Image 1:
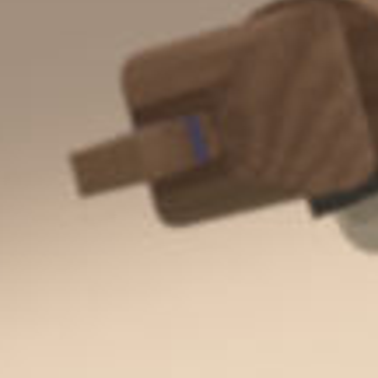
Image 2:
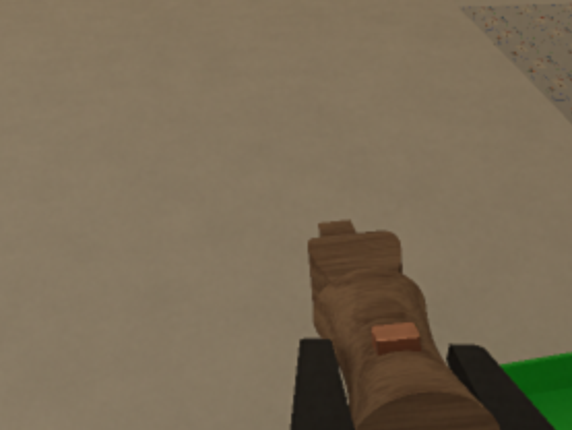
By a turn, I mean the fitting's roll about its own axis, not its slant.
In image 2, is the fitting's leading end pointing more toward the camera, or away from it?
Away

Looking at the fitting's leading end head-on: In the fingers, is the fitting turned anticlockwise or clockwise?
Clockwise

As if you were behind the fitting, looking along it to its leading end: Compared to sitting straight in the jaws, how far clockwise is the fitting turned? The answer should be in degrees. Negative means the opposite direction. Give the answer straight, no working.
-9.3

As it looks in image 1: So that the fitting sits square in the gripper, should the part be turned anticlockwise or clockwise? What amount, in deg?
9.3° anticlockwise
